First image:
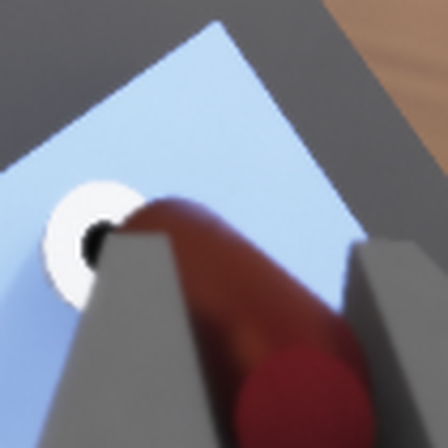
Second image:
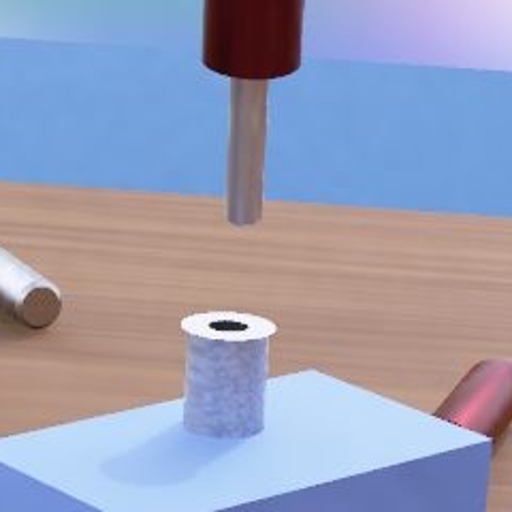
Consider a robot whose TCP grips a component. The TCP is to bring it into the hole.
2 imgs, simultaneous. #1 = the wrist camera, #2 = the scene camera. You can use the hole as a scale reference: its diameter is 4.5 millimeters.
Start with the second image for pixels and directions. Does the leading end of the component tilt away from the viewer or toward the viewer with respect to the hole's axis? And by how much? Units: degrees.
Away, 11°
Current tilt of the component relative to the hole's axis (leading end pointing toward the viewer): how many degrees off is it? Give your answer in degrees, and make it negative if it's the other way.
-11
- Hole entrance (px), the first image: (106, 249)
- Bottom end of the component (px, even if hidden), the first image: (140, 236)
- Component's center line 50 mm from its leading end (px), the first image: (269, 382)
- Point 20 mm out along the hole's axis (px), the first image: (144, 235)
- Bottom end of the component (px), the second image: (242, 220)
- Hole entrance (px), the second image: (228, 326)
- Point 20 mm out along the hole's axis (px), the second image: (237, 142)
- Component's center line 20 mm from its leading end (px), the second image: (252, 41)
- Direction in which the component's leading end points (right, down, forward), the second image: [-0.04, 0.82, 0.57]
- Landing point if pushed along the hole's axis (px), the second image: (237, 325)
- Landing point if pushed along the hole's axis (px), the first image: (118, 244)
